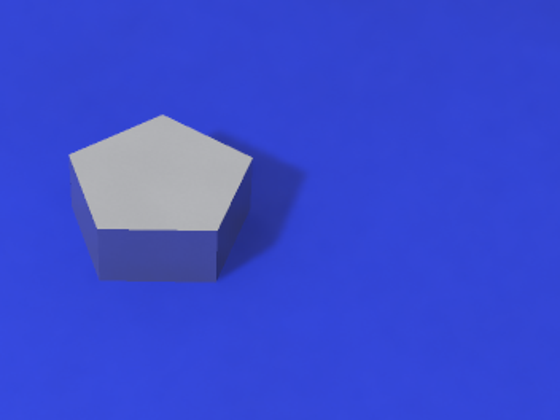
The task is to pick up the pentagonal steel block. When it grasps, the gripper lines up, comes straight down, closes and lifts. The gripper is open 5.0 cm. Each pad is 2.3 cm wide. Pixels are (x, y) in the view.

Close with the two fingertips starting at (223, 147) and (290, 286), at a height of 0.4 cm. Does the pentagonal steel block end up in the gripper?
No
